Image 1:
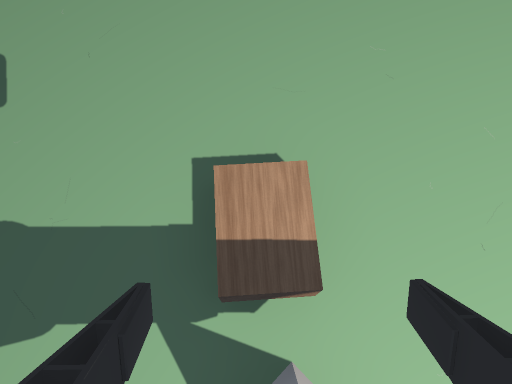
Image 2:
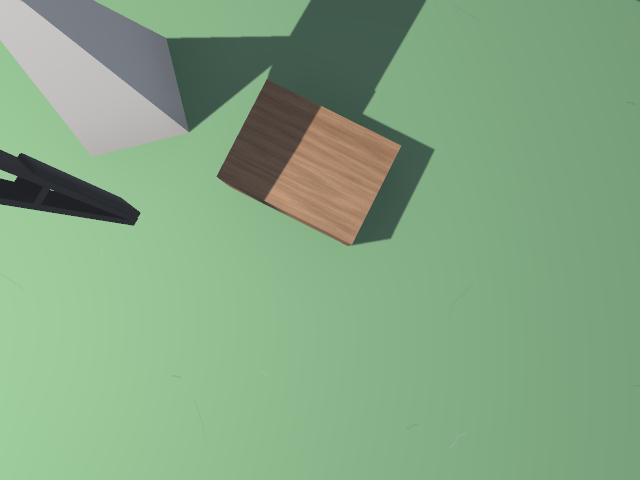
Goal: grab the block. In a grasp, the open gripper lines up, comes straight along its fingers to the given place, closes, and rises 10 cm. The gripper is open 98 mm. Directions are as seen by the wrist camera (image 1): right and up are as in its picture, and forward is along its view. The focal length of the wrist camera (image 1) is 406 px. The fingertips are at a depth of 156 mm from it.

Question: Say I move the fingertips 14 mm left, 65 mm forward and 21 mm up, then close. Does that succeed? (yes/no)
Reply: yes

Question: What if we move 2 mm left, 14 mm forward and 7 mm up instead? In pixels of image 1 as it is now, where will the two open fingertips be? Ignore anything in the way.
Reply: (156, 275) and (390, 272)

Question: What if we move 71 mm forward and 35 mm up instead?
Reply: (184, 204) and (360, 203)

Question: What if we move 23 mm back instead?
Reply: (133, 321) and (434, 317)

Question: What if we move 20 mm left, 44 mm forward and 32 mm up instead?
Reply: (133, 212) and (333, 210)
